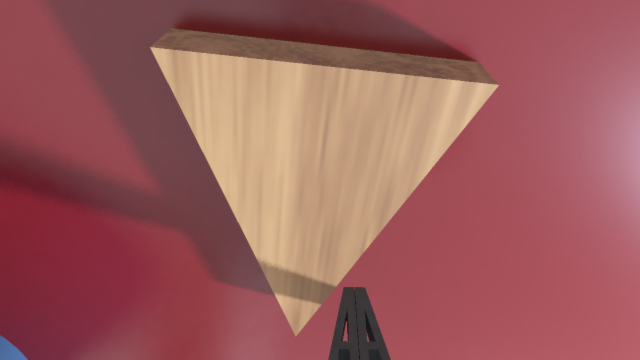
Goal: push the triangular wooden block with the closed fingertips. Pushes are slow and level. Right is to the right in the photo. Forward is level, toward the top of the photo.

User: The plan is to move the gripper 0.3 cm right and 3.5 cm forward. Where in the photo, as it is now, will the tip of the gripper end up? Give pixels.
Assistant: (371, 205)

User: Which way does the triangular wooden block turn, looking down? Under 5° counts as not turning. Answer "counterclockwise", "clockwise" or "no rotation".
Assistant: no rotation
